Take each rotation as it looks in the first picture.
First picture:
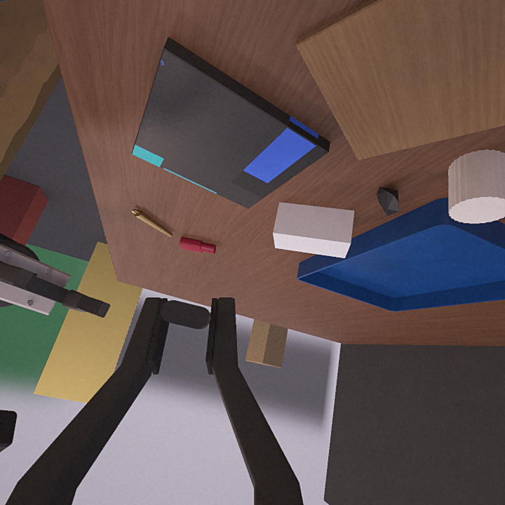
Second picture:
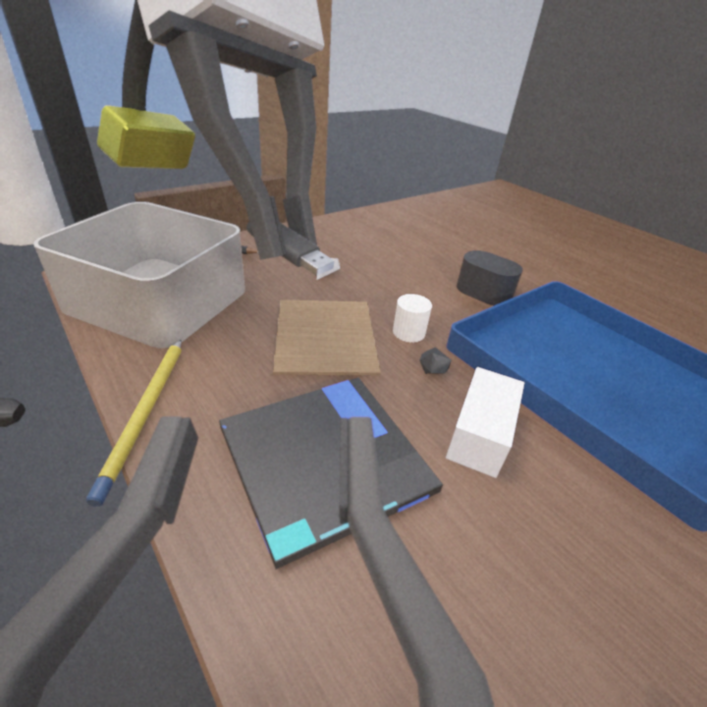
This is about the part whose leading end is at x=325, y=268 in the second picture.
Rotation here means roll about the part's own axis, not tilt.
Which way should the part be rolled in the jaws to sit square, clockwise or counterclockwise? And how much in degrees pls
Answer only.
Counterclockwise, 13 degrees

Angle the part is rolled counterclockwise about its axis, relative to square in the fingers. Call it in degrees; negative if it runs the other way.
-13
